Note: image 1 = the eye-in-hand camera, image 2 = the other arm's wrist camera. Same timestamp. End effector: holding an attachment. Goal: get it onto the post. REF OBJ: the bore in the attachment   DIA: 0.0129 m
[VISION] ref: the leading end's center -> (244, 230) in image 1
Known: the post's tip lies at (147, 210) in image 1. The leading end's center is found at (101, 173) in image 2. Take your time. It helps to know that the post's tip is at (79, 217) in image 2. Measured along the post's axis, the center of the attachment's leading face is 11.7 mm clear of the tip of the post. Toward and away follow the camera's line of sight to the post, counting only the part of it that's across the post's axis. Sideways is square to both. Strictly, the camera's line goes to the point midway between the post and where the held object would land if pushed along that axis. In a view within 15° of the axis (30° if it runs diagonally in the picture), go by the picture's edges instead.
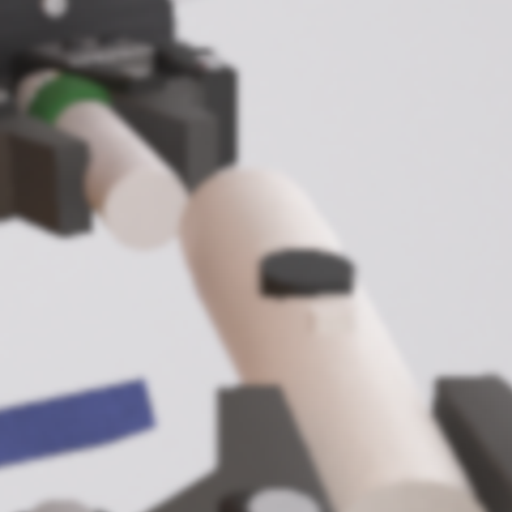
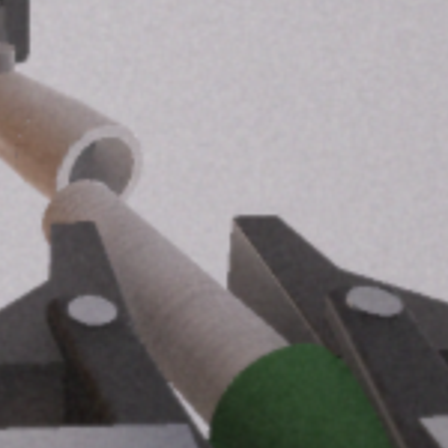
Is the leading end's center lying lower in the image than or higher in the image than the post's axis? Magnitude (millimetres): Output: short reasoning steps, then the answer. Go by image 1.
Leading end at (244, 230), post at (147, 210)
Gap along the axis ≈ 11.7 mm
Pushed straight on, it lands at (216, 202)
Its miss has a component of 6.1 px up in the image
Scale that way ≈ 6.84 px/mm
Offset = 6.1 / 6.84 = 0.9 mm
Answer: higher, 0.9 mm
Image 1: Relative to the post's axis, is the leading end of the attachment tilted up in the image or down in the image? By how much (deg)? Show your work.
Leading end at (244, 230)
50 mm back along its center line: (354, 439)
If it were straight, that would be at (437, 418)
The difference has a component of 20.7 px down in the image
At about 10.23 px/mm, that's 20.7 / 10.23 = 2.0 mm
Its tail end leans asin(2.0 / 50) = 2° that way, so its leading end points up in the image
Answer: up, 2°
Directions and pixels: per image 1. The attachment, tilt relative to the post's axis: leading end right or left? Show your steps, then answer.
Leading end at (244, 230)
50 mm back along its center line: (354, 439)
If it were straight, that would be at (437, 418)
The difference has a component of 77.1 px left
At about 10.89 px/mm, that's 77.1 / 10.89 = 7.1 mm
Its tail end leans asin(7.1 / 50) = 8° that way, so its leading end points right
Answer: right
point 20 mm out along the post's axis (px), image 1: (189, 262)
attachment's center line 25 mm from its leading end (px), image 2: (19, 119)
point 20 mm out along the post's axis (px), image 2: (24, 162)
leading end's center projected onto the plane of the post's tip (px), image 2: (140, 206)
